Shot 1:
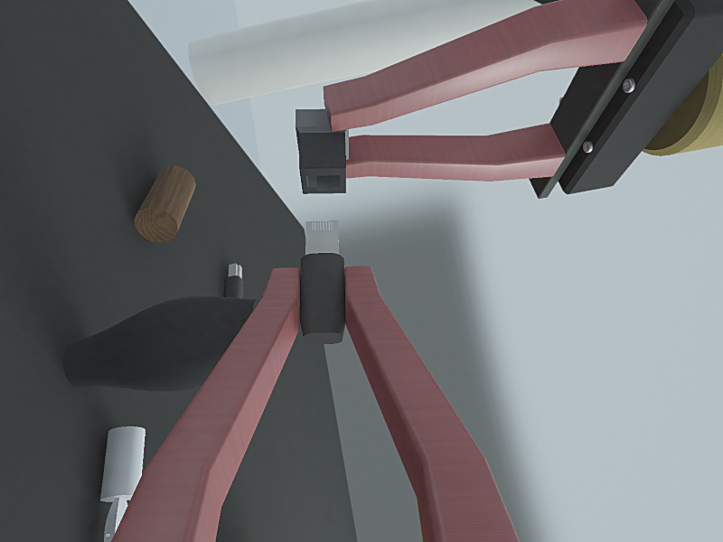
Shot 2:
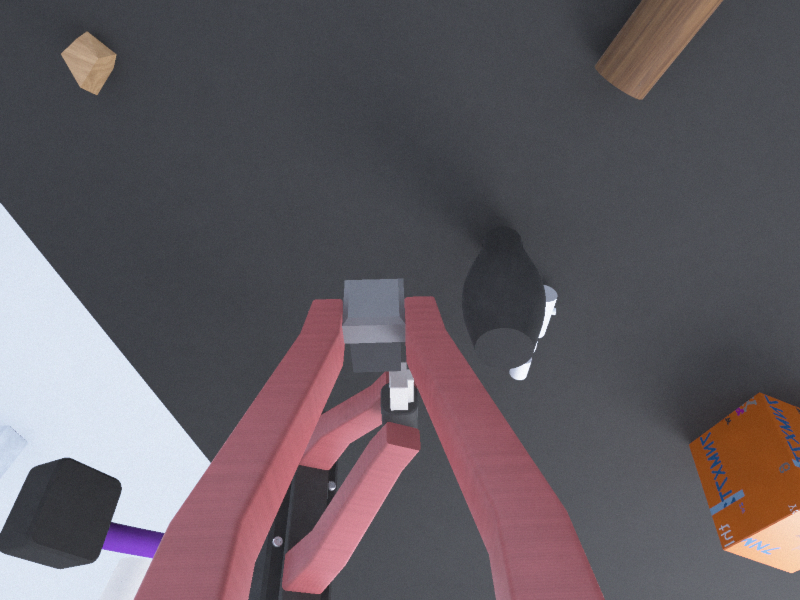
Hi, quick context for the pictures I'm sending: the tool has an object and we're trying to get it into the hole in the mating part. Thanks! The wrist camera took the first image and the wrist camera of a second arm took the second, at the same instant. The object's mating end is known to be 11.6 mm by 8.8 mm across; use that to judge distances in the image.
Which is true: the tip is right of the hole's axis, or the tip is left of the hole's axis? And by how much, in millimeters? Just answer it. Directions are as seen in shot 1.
0.5 mm left
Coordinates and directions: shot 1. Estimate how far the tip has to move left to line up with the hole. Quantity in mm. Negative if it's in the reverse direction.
-0.5
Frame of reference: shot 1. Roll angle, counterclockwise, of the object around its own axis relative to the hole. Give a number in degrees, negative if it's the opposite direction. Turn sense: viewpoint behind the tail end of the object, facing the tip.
0
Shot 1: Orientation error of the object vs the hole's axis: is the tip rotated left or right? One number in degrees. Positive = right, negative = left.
0
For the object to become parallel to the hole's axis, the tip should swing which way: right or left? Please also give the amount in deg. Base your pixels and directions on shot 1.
0°
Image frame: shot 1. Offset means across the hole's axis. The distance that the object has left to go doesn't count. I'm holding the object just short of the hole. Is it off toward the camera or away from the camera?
It's off away from the camera.
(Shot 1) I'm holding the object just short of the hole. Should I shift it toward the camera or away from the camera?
I should shift it toward the camera.
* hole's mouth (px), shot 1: (323, 181)
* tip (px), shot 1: (322, 225)
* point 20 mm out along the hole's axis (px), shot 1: (324, 228)
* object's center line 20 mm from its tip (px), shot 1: (322, 274)
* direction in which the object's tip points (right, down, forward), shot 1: [-0.04, -0.90, 0.44]
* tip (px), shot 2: (398, 374)
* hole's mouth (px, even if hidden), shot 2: (377, 352)
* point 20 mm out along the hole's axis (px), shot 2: (379, 385)
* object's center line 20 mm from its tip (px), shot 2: (399, 404)
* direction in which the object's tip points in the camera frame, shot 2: [-0.01, -0.69, -0.73]
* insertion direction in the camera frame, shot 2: [-0.01, -0.69, -0.73]
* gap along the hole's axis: 14.4 mm
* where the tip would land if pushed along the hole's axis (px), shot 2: (397, 350)
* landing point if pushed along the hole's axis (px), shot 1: (322, 193)
